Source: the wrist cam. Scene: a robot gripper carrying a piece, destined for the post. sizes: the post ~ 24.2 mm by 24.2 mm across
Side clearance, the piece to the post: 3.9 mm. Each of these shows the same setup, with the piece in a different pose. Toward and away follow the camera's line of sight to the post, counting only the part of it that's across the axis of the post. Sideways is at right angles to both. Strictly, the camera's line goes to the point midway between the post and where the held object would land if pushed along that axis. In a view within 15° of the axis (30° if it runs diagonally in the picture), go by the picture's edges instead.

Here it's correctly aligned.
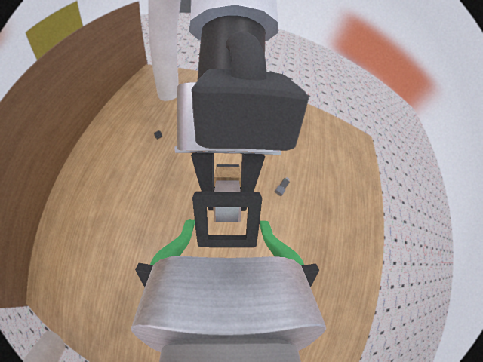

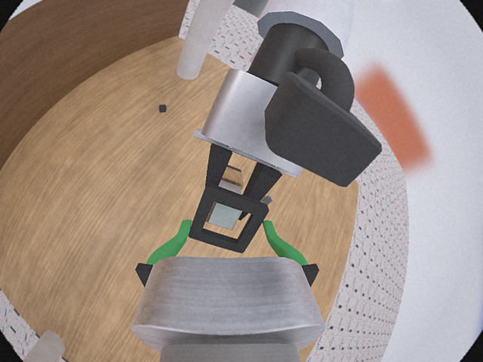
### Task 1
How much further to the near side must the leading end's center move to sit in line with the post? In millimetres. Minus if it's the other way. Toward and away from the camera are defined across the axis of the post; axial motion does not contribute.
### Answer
2.4
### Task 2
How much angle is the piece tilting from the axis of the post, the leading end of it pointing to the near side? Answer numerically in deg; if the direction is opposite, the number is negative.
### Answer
0
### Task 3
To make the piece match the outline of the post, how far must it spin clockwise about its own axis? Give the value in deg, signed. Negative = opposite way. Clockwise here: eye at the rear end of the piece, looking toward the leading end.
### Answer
0
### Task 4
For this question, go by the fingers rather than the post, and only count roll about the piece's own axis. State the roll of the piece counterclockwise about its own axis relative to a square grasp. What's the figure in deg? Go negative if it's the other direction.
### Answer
-21
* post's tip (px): (224, 216)
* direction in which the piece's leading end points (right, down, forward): [-0.06, -0.38, 0.93]

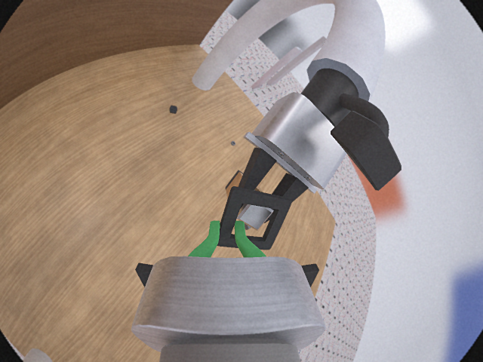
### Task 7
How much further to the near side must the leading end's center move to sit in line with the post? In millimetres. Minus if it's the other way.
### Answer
-2.7
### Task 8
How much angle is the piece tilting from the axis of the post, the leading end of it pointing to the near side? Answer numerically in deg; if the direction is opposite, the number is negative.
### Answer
6
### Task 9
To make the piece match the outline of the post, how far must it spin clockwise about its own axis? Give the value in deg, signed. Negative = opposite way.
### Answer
20
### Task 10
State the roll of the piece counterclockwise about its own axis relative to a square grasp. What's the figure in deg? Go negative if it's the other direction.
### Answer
-16
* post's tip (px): (255, 215)
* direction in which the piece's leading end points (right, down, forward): [-0.25, -0.33, 0.91]

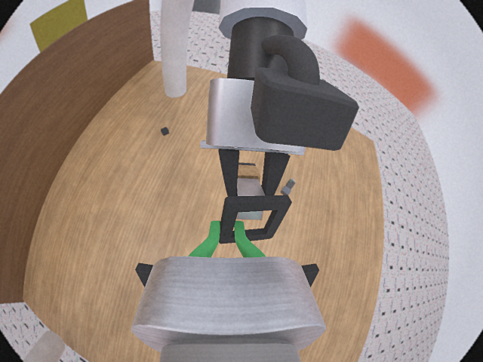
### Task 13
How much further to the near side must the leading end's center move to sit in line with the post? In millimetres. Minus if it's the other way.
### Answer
0.5
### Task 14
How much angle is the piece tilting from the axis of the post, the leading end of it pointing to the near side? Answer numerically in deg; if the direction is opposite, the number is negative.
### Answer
19
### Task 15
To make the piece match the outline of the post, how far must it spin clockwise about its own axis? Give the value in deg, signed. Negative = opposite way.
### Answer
-4
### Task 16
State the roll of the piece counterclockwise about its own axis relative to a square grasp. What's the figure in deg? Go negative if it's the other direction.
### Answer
-8
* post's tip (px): (250, 209)
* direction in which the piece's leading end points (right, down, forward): [-0.23, -0.63, 0.74]

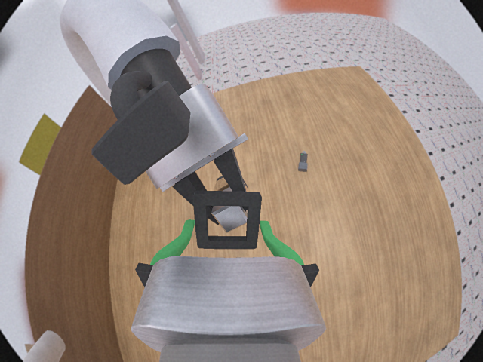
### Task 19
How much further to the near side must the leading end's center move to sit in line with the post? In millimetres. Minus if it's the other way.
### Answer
-2.7
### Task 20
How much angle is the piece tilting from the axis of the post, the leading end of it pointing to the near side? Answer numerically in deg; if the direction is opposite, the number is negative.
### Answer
-1
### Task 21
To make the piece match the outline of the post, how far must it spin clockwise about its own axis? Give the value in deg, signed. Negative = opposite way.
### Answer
-32
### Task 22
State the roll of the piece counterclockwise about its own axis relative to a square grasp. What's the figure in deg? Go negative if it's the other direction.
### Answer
0
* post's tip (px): (230, 218)
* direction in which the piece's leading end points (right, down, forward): [-0.07, -0.30, 0.95]

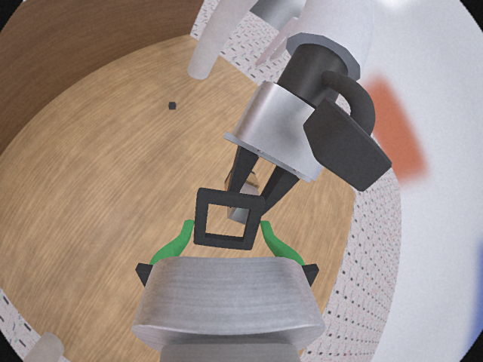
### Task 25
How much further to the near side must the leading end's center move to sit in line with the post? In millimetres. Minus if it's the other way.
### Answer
-3.5
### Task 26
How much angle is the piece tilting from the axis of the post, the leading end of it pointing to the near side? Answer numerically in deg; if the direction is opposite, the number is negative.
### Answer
-1
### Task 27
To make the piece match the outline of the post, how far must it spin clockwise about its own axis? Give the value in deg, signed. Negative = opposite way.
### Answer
17
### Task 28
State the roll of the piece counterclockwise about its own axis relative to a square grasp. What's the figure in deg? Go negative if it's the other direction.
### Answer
-8
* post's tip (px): (245, 214)
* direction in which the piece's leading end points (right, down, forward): [-0.08, -0.35, 0.93]

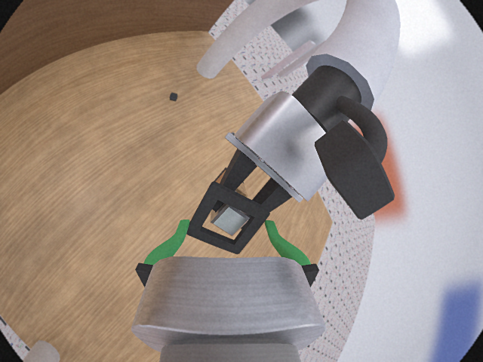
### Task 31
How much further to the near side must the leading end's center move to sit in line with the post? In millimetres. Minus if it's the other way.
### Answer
-3.6
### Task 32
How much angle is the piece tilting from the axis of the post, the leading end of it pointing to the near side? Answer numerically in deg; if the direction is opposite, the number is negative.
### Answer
2
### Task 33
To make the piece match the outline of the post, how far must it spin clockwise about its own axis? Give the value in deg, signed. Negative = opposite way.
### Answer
11
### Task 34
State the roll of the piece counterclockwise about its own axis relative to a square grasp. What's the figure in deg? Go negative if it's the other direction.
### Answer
-28
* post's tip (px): (230, 221)
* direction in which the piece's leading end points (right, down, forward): [-0.08, -0.37, 0.93]

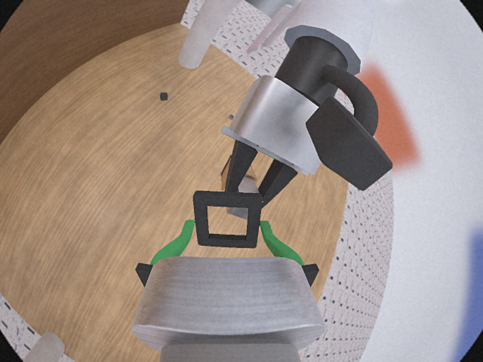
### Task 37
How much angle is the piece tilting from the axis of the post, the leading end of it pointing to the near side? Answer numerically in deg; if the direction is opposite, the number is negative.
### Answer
-4
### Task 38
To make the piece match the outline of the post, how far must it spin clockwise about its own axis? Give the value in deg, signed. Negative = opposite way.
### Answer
25
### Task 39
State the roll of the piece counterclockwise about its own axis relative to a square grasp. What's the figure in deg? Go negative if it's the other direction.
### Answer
0
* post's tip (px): (245, 208)
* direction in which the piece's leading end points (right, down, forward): [0.00, -0.39, 0.92]
